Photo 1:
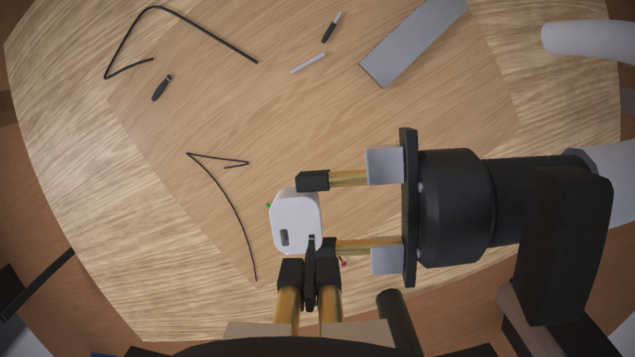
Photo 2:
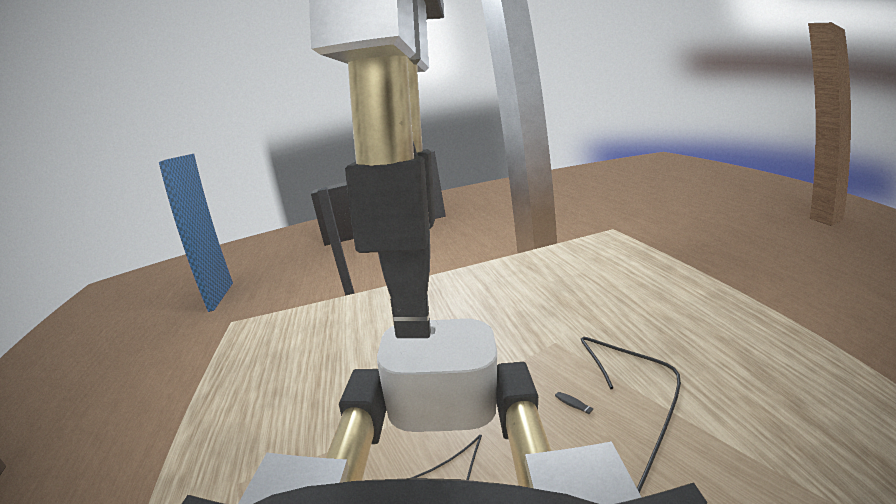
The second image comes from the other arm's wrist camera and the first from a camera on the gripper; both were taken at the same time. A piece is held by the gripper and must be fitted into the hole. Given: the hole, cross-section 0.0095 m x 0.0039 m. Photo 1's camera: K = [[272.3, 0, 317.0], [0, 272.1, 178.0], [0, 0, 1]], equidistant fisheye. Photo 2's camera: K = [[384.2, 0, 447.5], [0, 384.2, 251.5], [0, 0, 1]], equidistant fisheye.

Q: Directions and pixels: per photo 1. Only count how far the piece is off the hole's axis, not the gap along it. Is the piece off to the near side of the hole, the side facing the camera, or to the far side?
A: near
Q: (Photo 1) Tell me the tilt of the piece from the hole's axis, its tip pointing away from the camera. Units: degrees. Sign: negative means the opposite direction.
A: 0
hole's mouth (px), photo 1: (284, 237)
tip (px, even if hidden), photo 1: (312, 241)
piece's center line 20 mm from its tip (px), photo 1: (311, 263)
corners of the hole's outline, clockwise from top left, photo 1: (279, 229), (287, 229), (289, 245), (282, 246)
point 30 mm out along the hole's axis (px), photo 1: (276, 269)
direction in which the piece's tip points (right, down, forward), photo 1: [0.00, -0.23, 0.97]
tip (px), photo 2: (413, 335)
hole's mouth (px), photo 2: (418, 330)
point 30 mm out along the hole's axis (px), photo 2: (407, 227)
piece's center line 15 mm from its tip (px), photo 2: (406, 278)
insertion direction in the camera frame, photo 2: [0.05, 0.93, 0.35]
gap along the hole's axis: 7.7 mm
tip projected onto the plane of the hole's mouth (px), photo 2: (416, 361)
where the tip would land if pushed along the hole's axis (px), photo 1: (312, 234)
